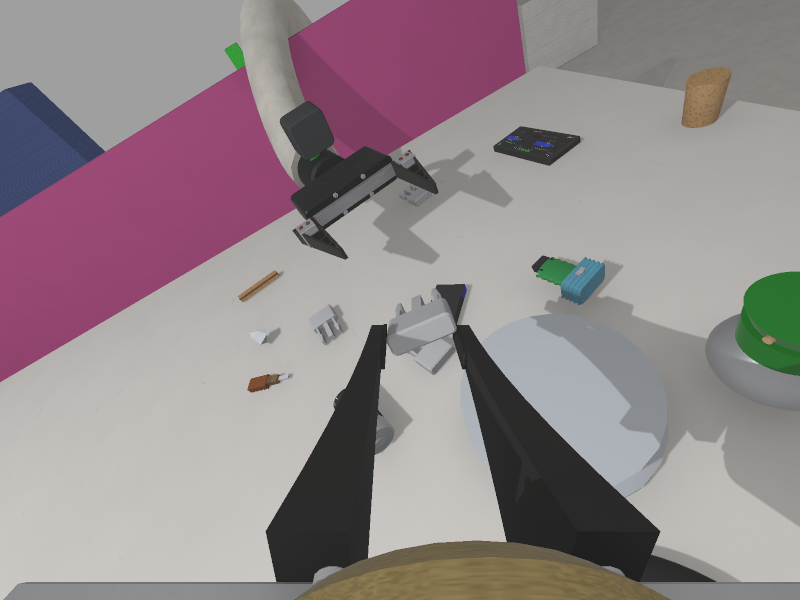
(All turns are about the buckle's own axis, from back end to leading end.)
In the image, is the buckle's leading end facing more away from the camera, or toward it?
Away

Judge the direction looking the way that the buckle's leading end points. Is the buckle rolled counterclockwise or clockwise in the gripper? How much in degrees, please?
Counterclockwise, 25 deg
